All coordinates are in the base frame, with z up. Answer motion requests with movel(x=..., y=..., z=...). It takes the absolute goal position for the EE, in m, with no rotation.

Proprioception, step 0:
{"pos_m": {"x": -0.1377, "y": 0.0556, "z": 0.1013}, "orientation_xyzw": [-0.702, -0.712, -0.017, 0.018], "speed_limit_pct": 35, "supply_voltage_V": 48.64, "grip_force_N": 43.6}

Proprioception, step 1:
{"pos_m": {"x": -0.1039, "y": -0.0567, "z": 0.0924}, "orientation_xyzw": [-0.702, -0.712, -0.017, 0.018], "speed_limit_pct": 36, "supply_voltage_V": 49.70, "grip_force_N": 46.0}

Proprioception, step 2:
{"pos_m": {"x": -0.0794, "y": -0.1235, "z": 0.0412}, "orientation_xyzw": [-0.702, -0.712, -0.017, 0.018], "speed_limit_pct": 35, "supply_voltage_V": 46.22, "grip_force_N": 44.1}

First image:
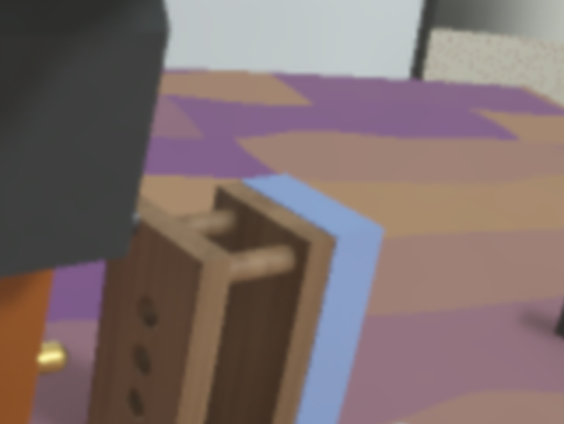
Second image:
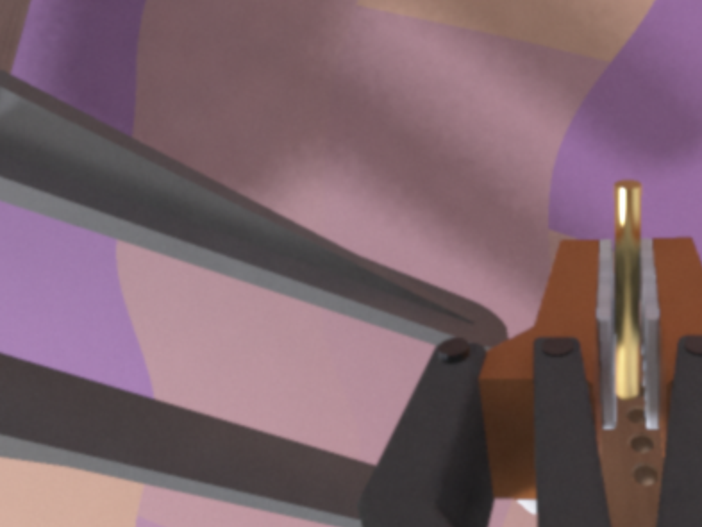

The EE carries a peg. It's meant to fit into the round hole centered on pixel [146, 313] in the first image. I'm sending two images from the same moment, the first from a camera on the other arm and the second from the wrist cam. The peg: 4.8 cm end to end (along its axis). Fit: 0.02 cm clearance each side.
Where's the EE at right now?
{"x": -0.0794, "y": -0.1235, "z": 0.0412}
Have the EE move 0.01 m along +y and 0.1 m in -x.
movel(x=-0.1794, y=-0.1135, z=0.0412)
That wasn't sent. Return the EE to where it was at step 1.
movel(x=-0.1039, y=-0.0567, z=0.0924)
